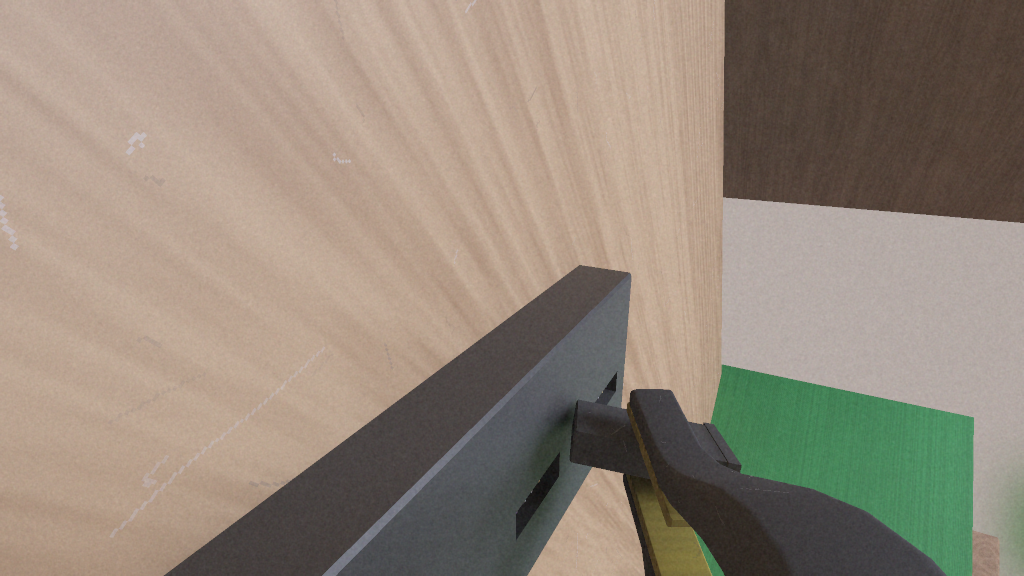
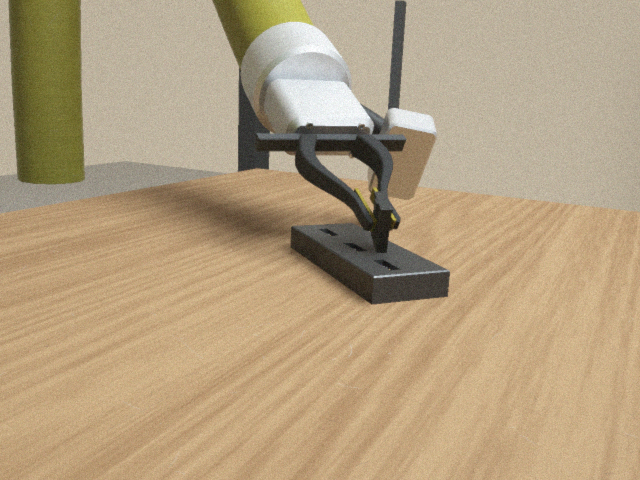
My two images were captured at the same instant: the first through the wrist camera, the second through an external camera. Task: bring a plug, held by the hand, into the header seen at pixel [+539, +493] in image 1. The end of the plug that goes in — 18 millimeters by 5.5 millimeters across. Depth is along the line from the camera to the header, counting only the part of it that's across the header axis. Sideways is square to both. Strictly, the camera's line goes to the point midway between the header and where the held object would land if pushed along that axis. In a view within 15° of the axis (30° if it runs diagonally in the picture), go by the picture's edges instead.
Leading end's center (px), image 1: (573, 427)
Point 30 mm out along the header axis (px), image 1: (713, 555)
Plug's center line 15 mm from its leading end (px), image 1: (656, 445)
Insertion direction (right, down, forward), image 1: [-0.89, -0.16, 0.44]
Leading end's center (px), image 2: (378, 243)
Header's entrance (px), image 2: (355, 247)
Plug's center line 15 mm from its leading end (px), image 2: (381, 219)
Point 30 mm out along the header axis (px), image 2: (358, 192)
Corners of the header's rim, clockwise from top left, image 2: (343, 243), (352, 242), (367, 250), (357, 251)
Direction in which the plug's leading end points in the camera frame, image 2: [-0.04, 0.84, 0.55]
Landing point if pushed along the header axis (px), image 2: (378, 249)
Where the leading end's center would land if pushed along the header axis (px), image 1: (557, 423)
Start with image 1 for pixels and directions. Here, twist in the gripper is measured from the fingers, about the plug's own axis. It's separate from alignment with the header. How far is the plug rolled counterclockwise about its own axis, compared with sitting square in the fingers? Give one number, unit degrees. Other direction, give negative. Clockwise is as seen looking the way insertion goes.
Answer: -15
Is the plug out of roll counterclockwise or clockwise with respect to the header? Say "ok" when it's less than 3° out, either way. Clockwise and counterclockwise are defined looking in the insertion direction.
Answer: Clockwise
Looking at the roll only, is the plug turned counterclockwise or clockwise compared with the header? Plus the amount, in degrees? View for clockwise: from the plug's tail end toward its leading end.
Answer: 16° clockwise
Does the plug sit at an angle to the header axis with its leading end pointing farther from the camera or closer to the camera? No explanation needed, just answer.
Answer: Closer
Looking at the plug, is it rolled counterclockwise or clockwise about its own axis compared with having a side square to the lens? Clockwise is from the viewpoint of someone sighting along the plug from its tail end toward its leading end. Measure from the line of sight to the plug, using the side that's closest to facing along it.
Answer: Counterclockwise
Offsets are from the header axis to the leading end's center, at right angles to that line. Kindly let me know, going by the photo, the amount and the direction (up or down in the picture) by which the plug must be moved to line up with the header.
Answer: Down, 13 mm
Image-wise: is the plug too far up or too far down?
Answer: Too far up
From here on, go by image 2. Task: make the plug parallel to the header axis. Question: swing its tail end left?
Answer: Yes
